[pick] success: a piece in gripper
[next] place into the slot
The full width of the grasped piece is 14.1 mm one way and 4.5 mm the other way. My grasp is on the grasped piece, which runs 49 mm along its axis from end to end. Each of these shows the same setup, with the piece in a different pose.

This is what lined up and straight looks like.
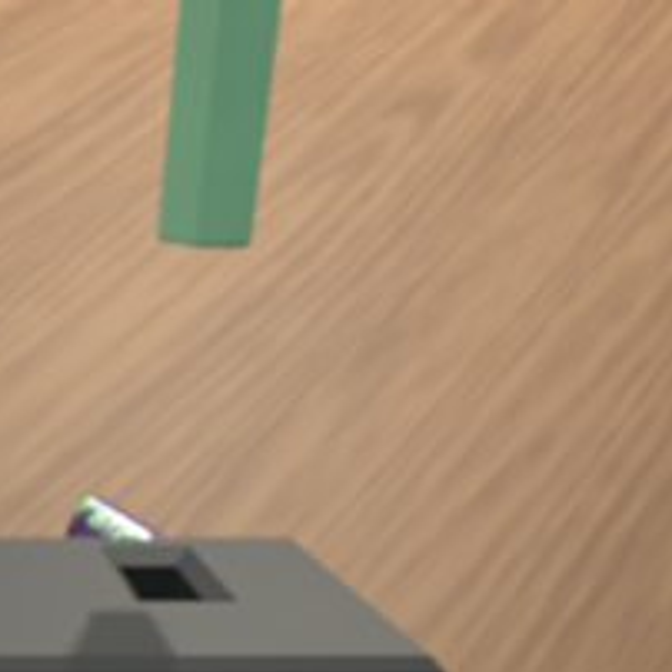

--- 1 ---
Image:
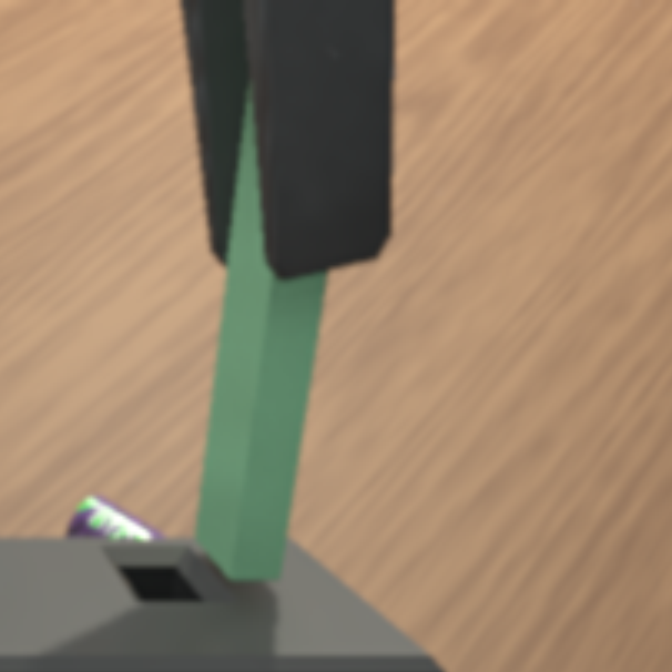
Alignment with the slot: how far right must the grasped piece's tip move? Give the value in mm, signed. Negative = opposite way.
-6

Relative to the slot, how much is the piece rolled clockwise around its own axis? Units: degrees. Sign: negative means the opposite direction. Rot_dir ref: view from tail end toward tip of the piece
0.4

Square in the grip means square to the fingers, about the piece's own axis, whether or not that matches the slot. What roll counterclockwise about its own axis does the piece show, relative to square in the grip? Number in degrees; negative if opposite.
-0.4

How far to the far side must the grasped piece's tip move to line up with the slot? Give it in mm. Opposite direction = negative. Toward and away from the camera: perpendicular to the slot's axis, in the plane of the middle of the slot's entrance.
-2

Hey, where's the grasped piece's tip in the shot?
(234, 560)

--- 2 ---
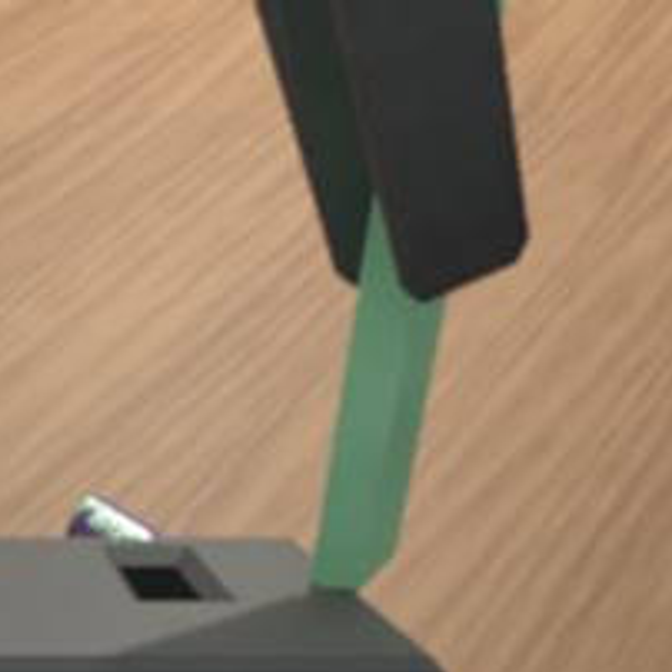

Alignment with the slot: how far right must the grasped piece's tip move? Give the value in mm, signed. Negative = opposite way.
-17

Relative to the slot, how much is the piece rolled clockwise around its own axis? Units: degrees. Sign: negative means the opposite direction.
33.2

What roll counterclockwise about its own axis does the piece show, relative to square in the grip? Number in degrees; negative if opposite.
-31.4

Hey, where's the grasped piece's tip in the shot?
(353, 571)

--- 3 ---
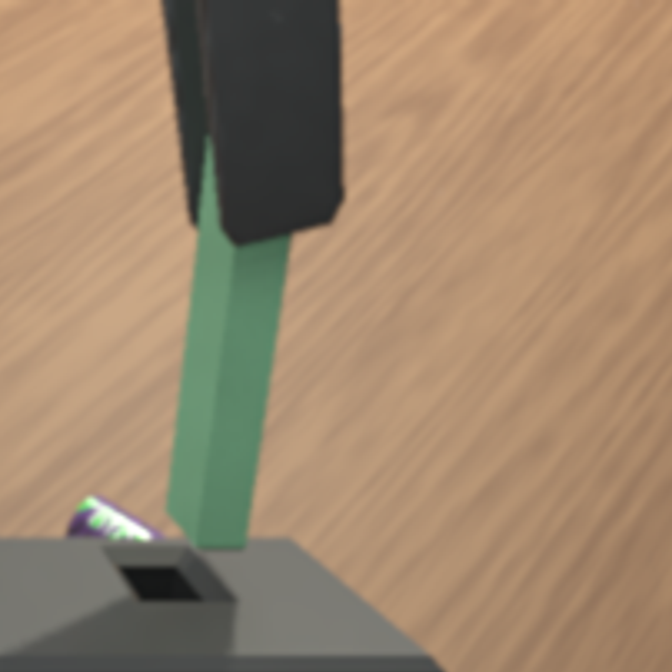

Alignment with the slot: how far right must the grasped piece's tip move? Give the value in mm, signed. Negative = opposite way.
-3

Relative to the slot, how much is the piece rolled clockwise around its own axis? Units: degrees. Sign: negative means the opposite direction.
1.3

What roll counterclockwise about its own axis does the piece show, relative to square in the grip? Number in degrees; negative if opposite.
3.9

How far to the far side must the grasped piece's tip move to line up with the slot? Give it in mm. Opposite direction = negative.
-2

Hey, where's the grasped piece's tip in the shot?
(202, 531)

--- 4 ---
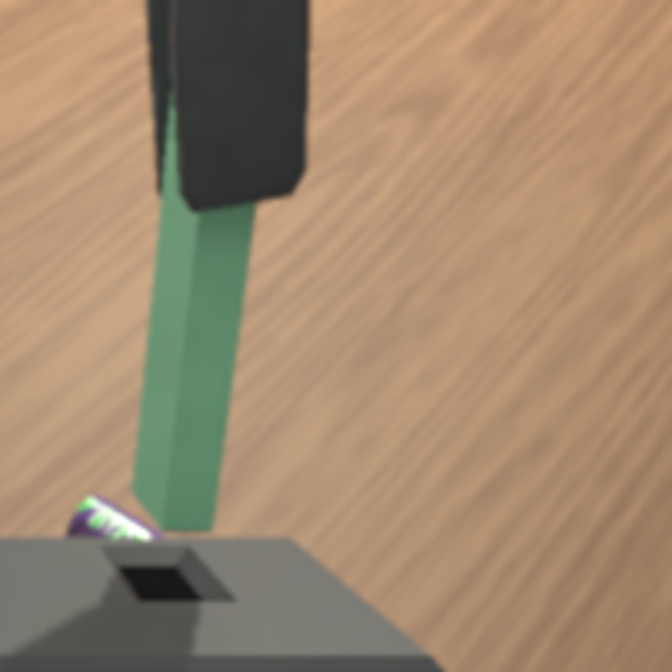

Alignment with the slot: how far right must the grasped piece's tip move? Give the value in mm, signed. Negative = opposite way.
0

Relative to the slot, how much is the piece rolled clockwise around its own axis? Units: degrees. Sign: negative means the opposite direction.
0.0

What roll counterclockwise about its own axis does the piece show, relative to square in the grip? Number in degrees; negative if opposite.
6.7

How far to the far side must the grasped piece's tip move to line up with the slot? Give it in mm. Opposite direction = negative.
0

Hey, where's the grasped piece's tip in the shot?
(169, 513)

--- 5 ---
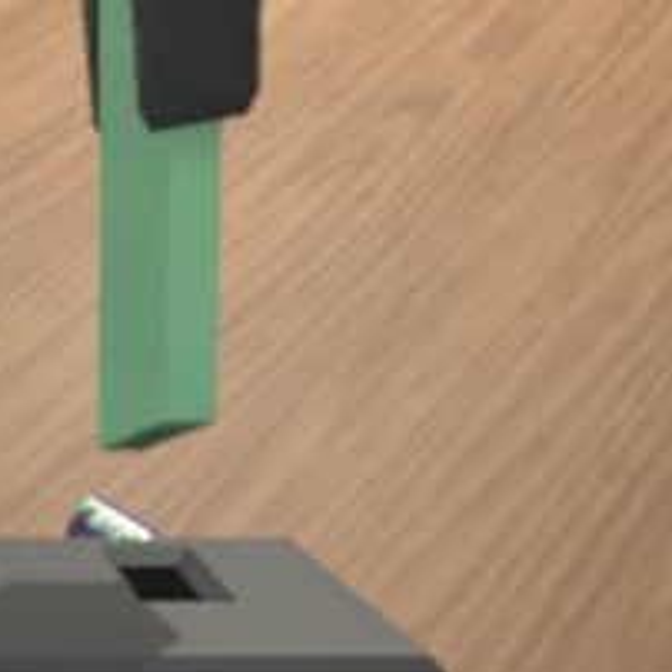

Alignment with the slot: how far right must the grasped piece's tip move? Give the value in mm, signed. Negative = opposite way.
2

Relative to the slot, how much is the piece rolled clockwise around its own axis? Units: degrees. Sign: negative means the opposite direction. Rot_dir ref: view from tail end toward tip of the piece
-12.8

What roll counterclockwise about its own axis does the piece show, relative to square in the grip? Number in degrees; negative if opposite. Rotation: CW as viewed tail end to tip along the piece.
13.0

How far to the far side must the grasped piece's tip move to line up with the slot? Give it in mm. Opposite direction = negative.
3

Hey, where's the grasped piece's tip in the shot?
(154, 438)
